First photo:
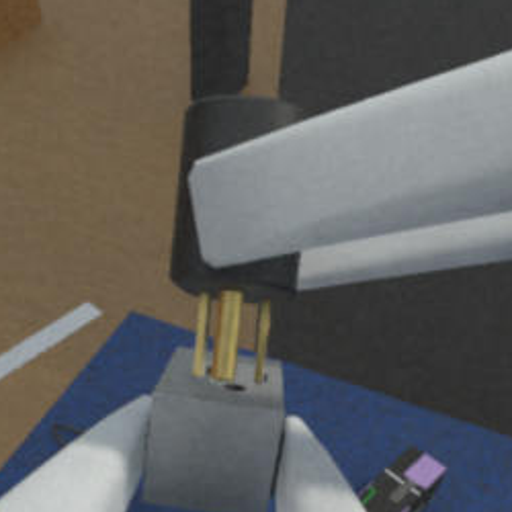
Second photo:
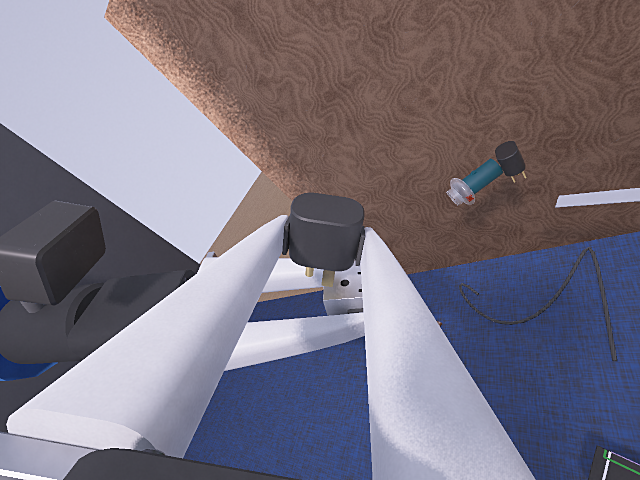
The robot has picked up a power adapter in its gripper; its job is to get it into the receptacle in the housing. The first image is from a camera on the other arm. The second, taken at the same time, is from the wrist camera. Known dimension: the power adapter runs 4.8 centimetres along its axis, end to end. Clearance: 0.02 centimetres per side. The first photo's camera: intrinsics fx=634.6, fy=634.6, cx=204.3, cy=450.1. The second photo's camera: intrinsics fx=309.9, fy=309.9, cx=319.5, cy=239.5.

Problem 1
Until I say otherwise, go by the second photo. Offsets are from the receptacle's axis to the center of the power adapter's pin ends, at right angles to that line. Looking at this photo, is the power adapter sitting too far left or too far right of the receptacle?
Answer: It's sitting too far left.
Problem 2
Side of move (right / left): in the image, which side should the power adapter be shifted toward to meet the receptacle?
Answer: Right
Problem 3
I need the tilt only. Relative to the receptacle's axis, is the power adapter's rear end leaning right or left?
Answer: Right
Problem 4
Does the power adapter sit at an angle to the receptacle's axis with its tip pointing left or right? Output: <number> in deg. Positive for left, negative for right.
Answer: +16
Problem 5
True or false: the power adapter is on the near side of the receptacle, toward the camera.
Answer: False
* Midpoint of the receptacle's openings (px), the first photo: (235, 379)
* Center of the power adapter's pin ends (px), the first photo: (225, 380)
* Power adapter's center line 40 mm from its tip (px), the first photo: (247, 175)
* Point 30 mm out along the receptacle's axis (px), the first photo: (254, 247)
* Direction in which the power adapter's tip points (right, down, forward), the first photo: [-0.11, 0.99, 0.13]
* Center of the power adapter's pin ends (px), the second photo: (319, 276)
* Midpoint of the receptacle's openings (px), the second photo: (355, 282)
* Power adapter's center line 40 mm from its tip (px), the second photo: (326, 220)
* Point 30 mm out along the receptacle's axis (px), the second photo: (348, 243)
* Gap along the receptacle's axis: 5.5 mm
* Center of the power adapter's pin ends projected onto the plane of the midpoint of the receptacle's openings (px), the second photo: (321, 282)
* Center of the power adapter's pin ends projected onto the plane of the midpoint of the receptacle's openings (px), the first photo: (222, 406)
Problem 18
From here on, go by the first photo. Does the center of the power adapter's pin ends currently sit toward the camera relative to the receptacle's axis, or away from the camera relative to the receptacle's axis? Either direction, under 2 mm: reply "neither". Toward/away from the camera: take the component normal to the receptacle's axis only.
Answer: Toward
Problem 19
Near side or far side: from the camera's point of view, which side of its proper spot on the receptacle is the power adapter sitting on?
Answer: Near side
